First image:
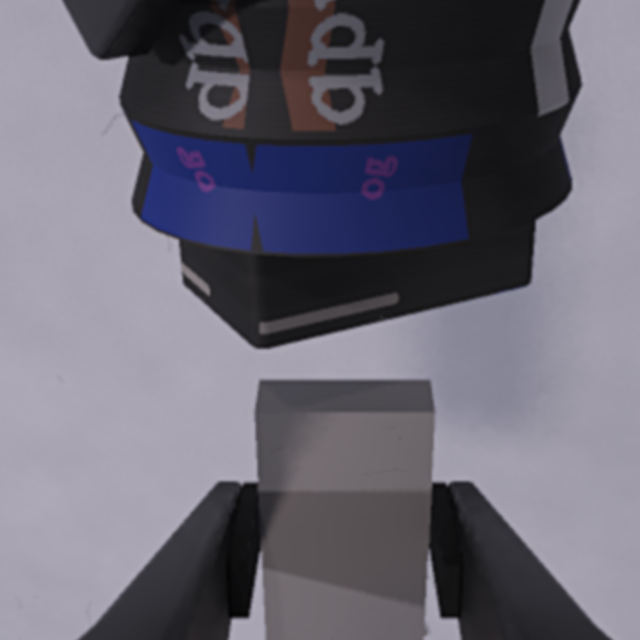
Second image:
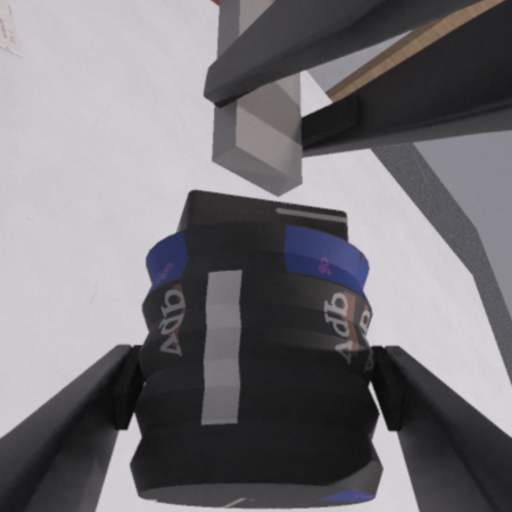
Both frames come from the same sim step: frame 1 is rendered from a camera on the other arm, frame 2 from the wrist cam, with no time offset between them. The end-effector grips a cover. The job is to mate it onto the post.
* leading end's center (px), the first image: [356, 284]
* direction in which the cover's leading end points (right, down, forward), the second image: [0.00, -0.92, 0.40]
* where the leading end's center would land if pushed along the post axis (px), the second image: [259, 167]
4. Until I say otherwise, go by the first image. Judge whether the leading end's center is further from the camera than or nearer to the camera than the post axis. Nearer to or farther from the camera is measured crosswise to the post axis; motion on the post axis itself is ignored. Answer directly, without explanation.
nearer
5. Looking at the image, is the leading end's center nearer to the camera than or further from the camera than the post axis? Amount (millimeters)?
1.6 mm nearer
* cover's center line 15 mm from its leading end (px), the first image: [354, 135]
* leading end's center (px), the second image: [258, 224]
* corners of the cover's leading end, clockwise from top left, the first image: [178, 283], [434, 230], [537, 285], [256, 353]
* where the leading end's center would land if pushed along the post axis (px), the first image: [355, 402]
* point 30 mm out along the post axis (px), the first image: [344, 116]
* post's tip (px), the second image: [258, 173]
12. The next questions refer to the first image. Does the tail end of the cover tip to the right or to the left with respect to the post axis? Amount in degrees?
1 degree left
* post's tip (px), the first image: [344, 395]
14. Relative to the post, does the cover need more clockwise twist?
Yes.
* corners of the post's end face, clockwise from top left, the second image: [211, 161], [235, 145], [302, 184], [278, 197]
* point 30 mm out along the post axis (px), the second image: [256, 303]
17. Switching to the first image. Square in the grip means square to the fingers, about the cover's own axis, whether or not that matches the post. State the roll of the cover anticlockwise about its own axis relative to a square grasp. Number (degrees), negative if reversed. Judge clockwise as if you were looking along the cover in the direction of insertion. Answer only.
-15
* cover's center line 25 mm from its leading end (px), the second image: [258, 342]
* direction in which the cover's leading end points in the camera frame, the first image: [0.02, 0.86, 0.51]
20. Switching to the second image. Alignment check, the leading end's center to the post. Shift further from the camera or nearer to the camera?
further
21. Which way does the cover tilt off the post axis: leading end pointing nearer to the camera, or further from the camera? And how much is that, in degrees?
1 degree nearer
